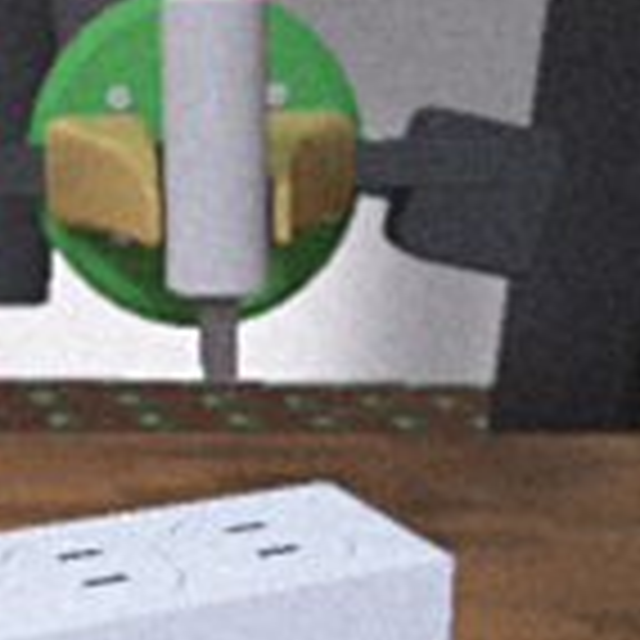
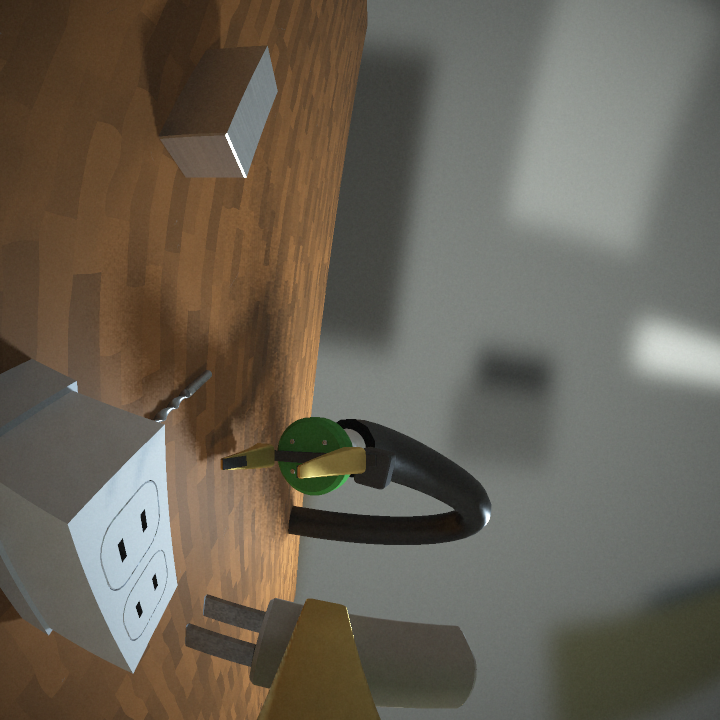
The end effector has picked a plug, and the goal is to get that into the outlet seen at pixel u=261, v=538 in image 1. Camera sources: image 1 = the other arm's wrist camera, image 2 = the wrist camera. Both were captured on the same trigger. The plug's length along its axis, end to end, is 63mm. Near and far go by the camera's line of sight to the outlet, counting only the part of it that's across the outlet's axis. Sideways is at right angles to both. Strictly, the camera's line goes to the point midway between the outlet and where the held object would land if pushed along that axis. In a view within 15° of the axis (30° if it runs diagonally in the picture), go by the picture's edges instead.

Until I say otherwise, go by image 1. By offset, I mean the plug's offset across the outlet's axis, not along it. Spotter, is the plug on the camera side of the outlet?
No
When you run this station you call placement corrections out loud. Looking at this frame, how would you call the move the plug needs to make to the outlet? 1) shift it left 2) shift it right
2
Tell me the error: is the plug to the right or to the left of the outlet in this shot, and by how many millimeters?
To the left, 7 millimeters
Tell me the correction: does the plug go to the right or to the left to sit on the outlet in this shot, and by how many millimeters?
To the right, 7 millimeters
